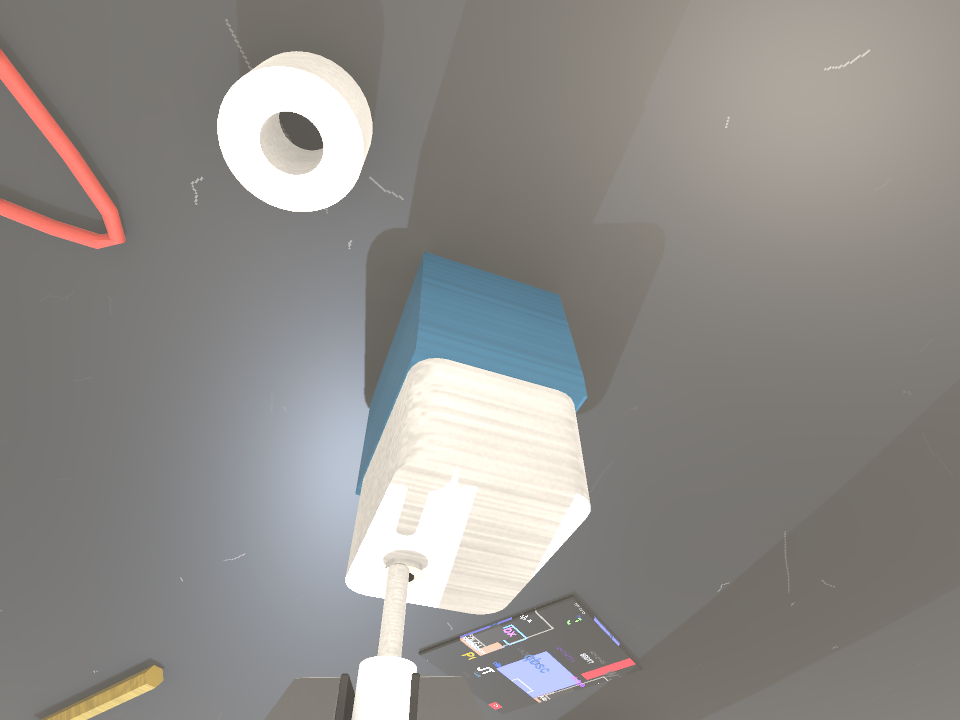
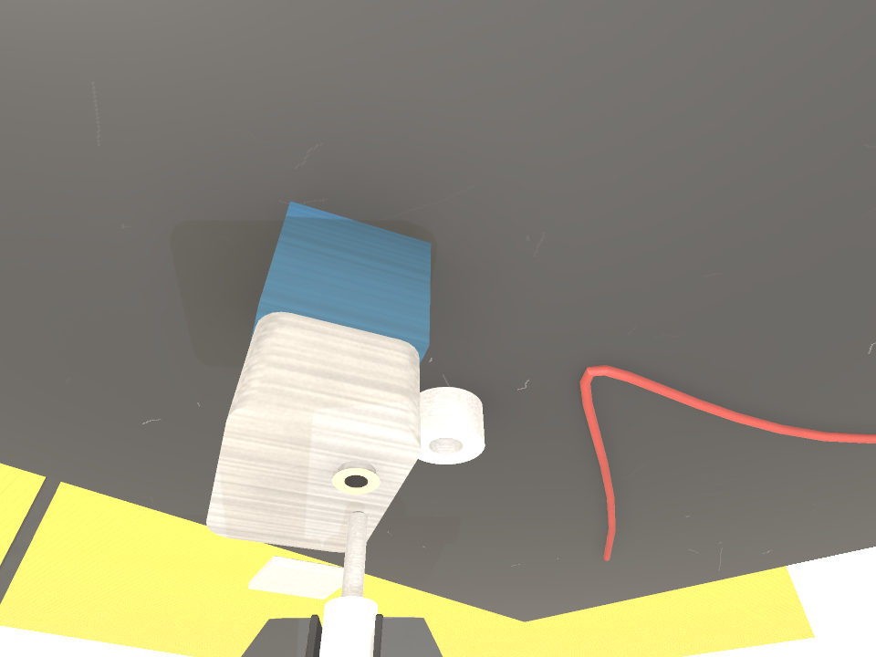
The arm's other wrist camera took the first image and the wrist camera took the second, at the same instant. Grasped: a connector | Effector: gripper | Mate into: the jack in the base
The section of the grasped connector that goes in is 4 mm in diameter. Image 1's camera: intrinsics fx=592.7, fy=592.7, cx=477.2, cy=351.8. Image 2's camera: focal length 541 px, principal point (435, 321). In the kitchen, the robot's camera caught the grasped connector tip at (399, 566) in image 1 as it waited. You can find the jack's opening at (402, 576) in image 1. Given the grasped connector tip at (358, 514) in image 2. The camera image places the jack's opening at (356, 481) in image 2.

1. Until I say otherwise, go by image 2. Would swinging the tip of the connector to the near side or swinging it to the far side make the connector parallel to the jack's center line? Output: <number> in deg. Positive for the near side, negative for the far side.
0.0
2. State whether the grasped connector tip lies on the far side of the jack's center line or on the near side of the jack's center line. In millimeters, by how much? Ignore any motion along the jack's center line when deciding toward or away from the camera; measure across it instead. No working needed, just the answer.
Far side, 9 mm
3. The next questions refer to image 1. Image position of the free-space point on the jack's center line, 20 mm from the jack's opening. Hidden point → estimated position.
(391, 683)
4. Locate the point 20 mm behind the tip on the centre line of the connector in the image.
(386, 680)
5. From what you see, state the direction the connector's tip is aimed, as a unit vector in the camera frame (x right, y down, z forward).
[0.00, -0.67, 0.75]
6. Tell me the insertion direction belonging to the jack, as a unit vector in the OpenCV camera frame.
[0.00, -0.67, 0.75]
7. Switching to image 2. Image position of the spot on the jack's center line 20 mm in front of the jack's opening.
(347, 584)
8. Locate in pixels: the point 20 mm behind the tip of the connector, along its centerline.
(350, 618)
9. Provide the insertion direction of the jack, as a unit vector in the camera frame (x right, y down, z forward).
[-0.04, -0.67, 0.74]
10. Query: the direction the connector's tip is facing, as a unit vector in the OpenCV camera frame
[-0.04, -0.67, 0.74]
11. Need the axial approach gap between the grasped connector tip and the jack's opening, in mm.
2 mm
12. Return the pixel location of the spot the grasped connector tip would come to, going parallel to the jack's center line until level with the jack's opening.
(359, 503)
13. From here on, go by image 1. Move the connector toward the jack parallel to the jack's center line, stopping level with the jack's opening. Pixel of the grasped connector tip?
(400, 554)
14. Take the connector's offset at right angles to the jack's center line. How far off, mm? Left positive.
1 mm
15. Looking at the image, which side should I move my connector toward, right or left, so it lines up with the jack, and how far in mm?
Right, 1 mm
